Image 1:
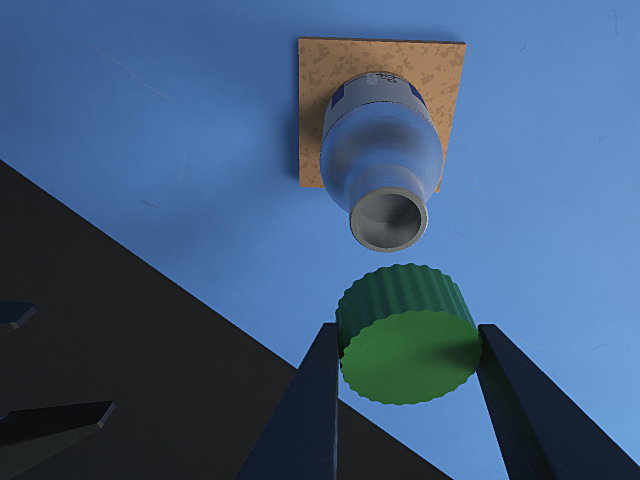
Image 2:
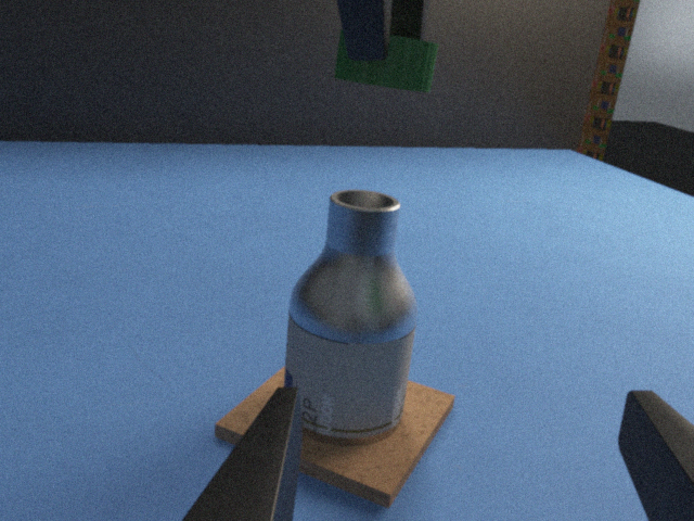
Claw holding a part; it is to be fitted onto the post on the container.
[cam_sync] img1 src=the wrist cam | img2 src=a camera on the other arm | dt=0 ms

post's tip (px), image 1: (388, 222)
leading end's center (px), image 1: (398, 313)
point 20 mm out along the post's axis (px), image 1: (393, 257)
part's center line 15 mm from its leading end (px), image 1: (410, 358)
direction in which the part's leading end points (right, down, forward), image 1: [-0.05, -0.58, 0.82]
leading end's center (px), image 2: (381, 84)
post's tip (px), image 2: (364, 199)
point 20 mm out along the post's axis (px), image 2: (370, 146)
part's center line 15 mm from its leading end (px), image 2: (388, 39)
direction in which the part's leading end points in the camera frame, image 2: [-0.14, 0.95, 0.29]
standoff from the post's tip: 42.1 mm
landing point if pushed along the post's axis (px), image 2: (369, 200)
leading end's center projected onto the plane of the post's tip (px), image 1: (387, 226)

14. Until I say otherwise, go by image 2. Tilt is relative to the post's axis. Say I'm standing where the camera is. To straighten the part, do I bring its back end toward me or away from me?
Toward

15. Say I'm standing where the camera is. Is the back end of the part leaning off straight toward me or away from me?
Away

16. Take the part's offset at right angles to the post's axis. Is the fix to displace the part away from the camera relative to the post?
Yes

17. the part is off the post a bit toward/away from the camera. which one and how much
toward, 0.9 mm
